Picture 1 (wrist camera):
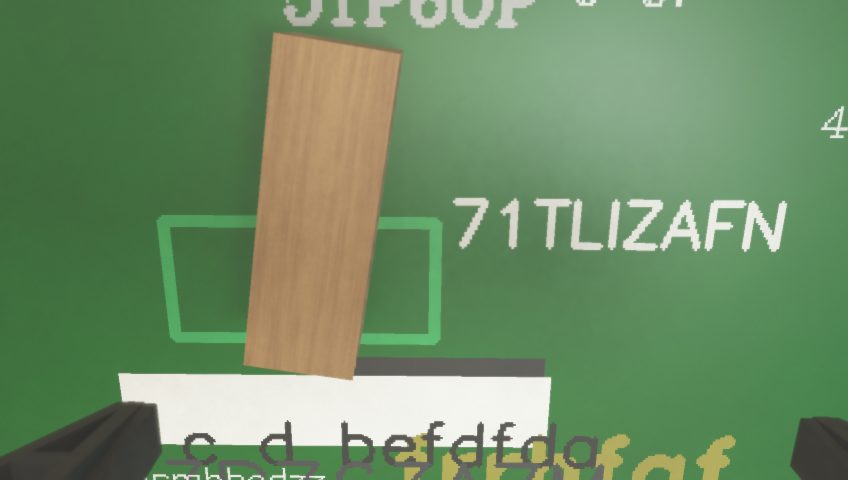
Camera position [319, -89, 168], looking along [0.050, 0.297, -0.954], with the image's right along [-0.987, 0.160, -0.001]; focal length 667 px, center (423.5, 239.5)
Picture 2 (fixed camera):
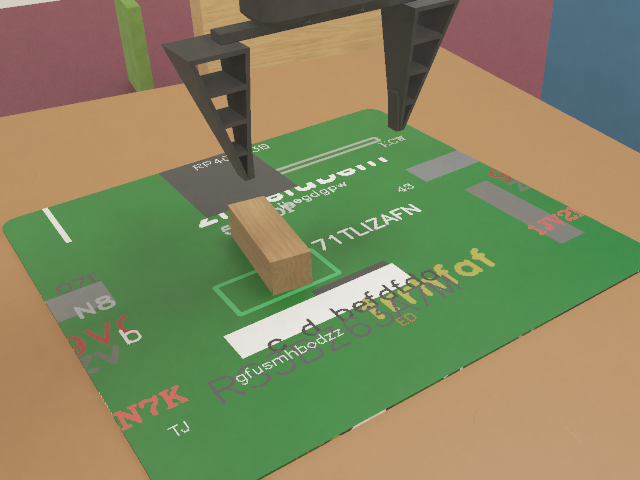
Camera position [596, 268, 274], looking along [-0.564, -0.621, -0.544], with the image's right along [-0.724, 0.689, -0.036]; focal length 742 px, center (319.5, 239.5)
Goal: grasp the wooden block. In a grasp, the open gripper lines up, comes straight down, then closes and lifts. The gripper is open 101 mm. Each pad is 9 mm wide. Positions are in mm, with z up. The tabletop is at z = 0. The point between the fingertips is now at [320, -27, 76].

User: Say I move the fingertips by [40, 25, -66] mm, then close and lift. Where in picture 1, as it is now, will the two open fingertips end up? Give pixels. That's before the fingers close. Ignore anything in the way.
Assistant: [136, 386] and [512, 394]

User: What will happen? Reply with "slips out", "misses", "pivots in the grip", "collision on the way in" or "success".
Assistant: misses

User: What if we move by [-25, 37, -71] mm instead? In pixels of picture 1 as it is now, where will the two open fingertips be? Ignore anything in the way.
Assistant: [381, 384] and [748, 392]

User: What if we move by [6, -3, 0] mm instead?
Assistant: [117, 417] and [753, 431]
